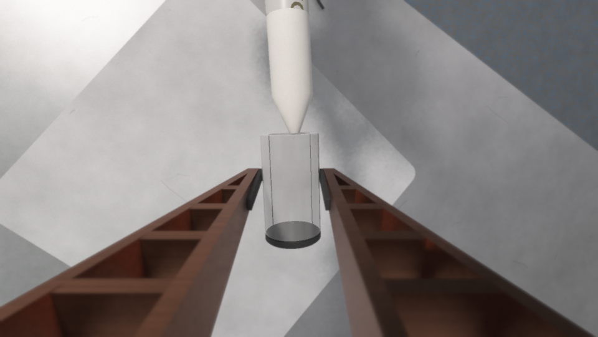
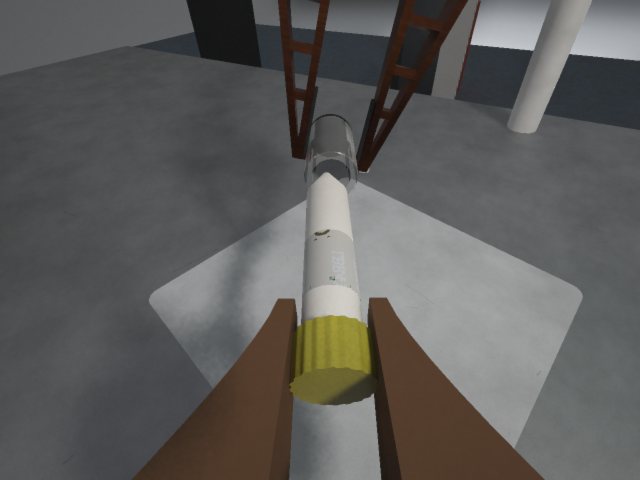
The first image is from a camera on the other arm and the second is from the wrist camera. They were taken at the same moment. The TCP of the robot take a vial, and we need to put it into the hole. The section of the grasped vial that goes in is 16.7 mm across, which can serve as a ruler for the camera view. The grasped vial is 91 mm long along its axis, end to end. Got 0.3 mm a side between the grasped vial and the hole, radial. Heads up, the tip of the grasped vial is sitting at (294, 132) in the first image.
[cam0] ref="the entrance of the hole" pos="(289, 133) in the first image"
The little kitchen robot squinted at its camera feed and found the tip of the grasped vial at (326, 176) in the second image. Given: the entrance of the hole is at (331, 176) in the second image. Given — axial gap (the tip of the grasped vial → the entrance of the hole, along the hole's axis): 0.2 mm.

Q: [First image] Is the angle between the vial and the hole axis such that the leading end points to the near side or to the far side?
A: near side
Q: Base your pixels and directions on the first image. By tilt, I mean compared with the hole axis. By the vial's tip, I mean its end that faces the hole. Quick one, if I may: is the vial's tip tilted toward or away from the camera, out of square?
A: Toward
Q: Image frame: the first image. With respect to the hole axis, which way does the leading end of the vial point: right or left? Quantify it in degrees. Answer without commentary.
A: right, 1.5 degrees
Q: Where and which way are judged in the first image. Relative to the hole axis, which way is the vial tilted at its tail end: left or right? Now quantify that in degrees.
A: left, 1.5 degrees
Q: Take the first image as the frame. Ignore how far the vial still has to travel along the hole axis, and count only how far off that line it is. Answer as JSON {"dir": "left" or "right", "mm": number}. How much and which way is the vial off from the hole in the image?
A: {"dir": "right", "mm": 2.1}
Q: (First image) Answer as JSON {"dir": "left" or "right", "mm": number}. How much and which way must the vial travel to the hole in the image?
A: {"dir": "left", "mm": 2.1}
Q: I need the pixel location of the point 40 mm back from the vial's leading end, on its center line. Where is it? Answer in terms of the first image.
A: (288, 30)
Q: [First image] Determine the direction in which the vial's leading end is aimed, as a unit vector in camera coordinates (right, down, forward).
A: [0.06, 0.99, 0.14]
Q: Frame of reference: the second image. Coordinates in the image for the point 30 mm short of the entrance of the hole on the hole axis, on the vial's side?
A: (332, 217)
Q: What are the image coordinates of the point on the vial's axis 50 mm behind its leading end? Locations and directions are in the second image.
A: (329, 258)
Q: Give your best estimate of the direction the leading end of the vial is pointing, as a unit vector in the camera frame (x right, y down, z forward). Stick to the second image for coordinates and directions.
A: [-0.02, -0.66, 0.75]
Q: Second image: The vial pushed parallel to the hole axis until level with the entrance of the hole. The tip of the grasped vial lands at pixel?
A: (326, 176)
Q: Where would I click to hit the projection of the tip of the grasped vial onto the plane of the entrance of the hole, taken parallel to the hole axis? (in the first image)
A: (294, 133)
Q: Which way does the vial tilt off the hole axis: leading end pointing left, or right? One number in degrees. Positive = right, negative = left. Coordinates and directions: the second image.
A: -1.1
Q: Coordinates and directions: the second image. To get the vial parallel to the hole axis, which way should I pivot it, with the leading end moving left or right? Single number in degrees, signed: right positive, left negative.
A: 1.1
